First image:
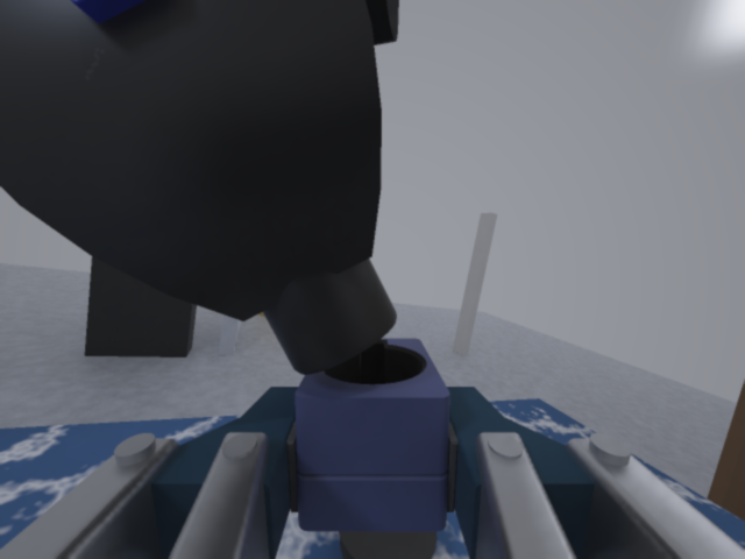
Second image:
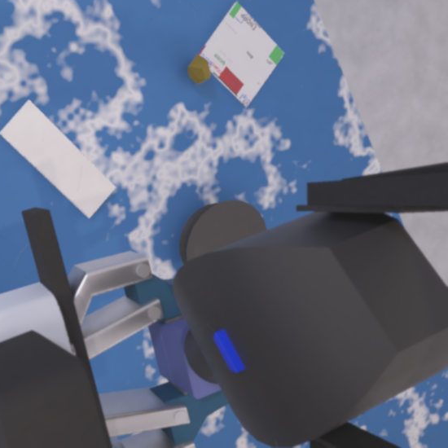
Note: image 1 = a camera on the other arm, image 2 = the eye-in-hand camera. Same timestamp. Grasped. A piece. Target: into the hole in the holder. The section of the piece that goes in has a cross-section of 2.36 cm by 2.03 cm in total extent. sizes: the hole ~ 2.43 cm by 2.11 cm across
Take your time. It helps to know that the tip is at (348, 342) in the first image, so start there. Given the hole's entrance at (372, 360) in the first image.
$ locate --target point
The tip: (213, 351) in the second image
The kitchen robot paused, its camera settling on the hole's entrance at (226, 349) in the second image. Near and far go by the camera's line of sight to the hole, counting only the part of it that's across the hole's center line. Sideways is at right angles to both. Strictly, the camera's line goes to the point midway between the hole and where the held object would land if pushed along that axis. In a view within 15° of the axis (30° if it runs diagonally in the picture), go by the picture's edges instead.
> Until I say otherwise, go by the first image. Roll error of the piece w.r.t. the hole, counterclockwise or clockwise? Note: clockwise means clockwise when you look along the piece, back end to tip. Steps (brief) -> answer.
Across its tip, its midline runs from (300, 366) to (395, 318)
Matched to the hole, that would run from (301, 365) to (395, 318)
So it's rolled about 2° counterclockwise
=> counterclockwise
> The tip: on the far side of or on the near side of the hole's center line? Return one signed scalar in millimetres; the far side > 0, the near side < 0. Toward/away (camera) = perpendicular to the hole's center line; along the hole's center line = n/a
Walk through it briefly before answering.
The first image: tip at (348, 342), hole at (372, 360)
The second image: tip at (213, 351), hole at (226, 349)
Let g be the gap along the axis, d the offset away from the first image's camera, and s the offset to the right in the first image
s ≈ -4.7 mm
In the first image it looks 3.1 mm out along the axis: 0.93 g + 0.36 d + 0.01 s = 3.1
In the second image it looks 2.4 mm across the axis (down is positive): -0.68 d + 0.74 s = 2.4
Solving: g = 6.7 mm, d = -8.6 mm
=> -8.6
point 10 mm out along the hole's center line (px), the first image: (372, 313)
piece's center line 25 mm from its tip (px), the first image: (282, 215)
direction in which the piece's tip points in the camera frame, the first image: [0.45, 0.89, 0.08]
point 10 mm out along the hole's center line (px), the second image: (245, 358)
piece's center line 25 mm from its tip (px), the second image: (252, 337)
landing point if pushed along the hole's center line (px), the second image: (201, 346)
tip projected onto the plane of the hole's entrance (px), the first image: (348, 378)
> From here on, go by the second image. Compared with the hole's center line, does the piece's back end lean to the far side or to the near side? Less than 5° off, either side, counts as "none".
near side
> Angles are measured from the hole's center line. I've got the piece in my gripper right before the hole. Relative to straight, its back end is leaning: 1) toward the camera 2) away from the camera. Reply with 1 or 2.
1
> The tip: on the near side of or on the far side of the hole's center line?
near side
